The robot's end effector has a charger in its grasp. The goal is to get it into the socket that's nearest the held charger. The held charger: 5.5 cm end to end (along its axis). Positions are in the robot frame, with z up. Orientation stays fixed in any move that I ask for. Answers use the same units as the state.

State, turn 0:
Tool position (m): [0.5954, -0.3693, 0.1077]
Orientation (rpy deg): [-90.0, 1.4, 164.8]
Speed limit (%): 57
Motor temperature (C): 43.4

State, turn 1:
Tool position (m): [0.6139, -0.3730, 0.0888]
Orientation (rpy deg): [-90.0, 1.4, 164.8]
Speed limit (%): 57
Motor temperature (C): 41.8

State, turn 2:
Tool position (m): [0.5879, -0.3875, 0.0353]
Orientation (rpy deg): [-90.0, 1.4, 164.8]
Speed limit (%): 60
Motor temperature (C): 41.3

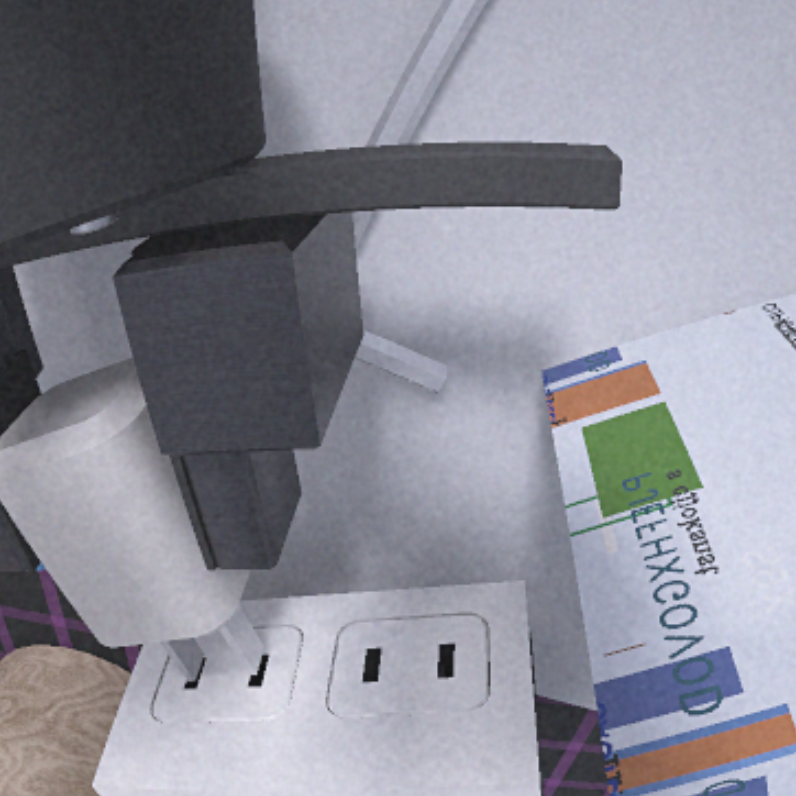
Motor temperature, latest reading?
41.3 C

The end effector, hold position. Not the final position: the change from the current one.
[0.0000, 0.0000, 0.0000]

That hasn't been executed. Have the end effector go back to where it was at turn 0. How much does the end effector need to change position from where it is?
[0.0075, 0.0182, 0.0724]
